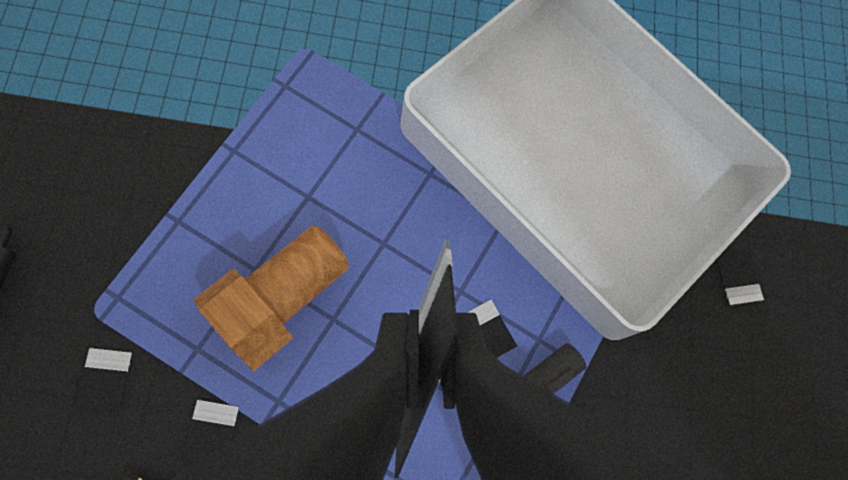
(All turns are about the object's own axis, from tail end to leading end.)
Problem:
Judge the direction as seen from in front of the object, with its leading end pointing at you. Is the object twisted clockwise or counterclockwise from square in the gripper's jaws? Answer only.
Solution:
counterclockwise
